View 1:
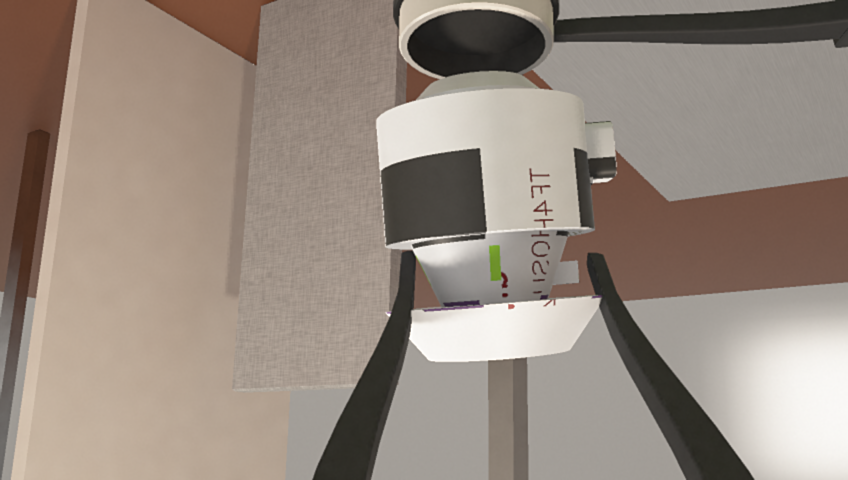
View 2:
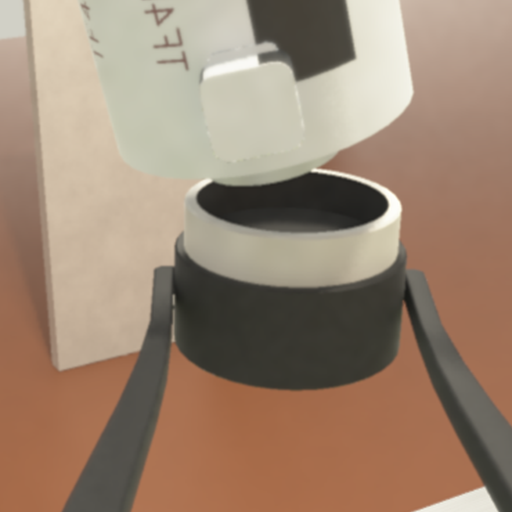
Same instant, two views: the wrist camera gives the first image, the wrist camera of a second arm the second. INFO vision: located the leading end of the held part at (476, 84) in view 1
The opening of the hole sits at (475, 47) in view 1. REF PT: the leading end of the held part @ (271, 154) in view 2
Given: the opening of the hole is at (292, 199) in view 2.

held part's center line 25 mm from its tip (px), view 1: (485, 198)
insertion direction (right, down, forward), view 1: [0.01, -0.95, 0.30]
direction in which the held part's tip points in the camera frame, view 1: [-0.08, -0.99, 0.07]
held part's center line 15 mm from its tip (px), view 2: (251, 62)
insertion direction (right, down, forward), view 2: [-0.01, 0.93, 0.37]
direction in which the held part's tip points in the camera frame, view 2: [0.23, 0.88, 0.43]
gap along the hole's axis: 7 mm
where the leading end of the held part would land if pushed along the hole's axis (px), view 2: (270, 199)
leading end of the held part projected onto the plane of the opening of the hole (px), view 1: (476, 55)

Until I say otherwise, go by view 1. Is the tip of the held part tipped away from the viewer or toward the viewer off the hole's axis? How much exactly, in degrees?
14° toward

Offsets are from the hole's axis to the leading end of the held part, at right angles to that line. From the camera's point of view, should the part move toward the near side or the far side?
Toward the near side.

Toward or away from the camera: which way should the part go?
Toward the camera

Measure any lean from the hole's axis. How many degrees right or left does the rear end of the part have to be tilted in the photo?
4° left.

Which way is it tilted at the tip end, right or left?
left

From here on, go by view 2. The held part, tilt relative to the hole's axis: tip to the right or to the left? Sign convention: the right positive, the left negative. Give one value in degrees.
13

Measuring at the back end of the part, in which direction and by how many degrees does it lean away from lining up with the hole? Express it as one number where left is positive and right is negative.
+13°

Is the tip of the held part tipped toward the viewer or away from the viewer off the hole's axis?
away

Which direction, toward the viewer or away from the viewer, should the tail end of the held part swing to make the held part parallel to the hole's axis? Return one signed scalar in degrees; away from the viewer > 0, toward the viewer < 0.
6

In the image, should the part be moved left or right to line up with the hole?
Right

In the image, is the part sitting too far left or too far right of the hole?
Left
